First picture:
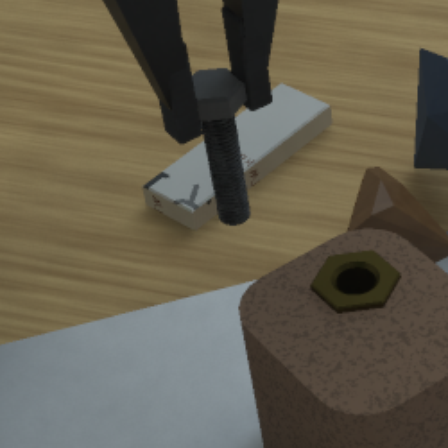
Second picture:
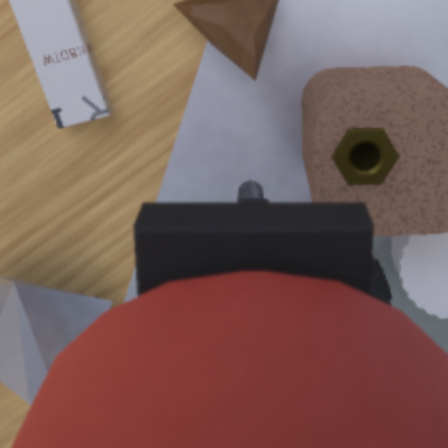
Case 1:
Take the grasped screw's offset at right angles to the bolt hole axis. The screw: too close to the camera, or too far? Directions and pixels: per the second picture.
Too far

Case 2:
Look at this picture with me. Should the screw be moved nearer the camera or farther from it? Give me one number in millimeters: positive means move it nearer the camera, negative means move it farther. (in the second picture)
+2 mm

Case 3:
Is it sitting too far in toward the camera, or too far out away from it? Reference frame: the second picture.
Too far out away from it

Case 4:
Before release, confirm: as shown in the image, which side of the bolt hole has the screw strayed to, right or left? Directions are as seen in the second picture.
Left

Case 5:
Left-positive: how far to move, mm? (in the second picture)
-37 mm
